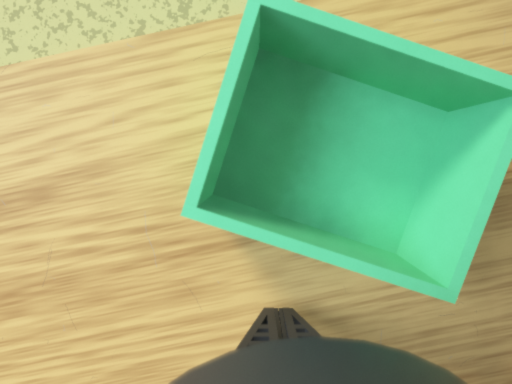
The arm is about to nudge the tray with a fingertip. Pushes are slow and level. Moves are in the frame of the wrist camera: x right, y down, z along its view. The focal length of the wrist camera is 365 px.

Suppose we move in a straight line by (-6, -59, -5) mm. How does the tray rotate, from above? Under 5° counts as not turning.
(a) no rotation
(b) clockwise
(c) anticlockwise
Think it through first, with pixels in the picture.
The push goes from (278, 315) to (265, 178).
In the picture, it goes mostly up.
The center of mass is at (337, 152). Projected to the push's height, it's at (331, 153).
The push's line passes left of the center of mass.
Pushing up, left of the center of mass, turns it clockwise.
Answer: b
